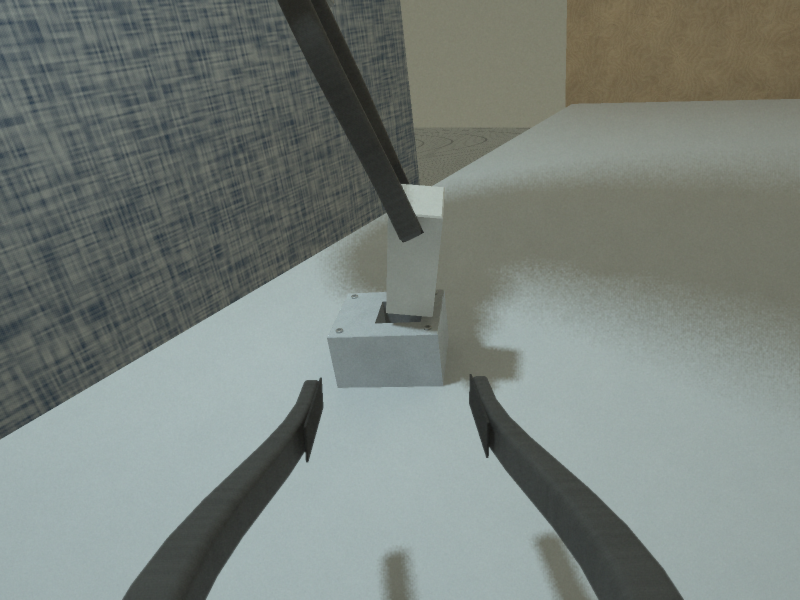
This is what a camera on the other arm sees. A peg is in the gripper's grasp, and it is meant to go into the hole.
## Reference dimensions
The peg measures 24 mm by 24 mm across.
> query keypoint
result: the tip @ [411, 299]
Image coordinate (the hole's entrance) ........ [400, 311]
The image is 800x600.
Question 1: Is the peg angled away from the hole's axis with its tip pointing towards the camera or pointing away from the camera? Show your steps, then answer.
If it were straight, the peg would be seen about 63° from end-on
It's seen about 45° from end-on
Its rear end leans 63 - 45 = 18° towards the camera, so its tip points away from the camera
Final answer: Away

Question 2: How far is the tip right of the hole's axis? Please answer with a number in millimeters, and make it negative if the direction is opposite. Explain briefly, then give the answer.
Tip at [411, 299], hole at [400, 311]
Gap along the axis ≈ 8.6 mm
Pushed straight in, it lands at [412, 313]
Its miss has a component of 11.7 px right
Scale that way ≈ 1.85 px/mm
Offset = 11.7 / 1.85 = 6.3 mm
Final answer: 6.3

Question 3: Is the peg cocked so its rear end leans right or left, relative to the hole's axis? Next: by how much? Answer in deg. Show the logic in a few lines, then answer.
Tip at [411, 299]
50 mm back along its center line: [415, 223]
If it were straight, that would be at [399, 209]
The difference has a component of 13.6 px right
At about 2.1 px/mm, that's 13.6 / 2.1 = 6.5 mm
Its rear end leans asin(6.5 / 50) = 7° that way, so its tip points left
Final answer: Right, 7 deg

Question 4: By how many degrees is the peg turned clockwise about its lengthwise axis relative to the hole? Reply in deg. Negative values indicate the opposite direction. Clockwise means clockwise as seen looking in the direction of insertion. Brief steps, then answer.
Across its tip, its midline runs from [389, 297] to [432, 301]
Matched to the hole, that would run from [390, 297] to [432, 302]
So it's rolled about 2° counterclockwise
Final answer: -2

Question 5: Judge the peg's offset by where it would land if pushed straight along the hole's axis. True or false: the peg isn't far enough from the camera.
True
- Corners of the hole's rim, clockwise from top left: [382, 301], [425, 299], [420, 321], [374, 323]
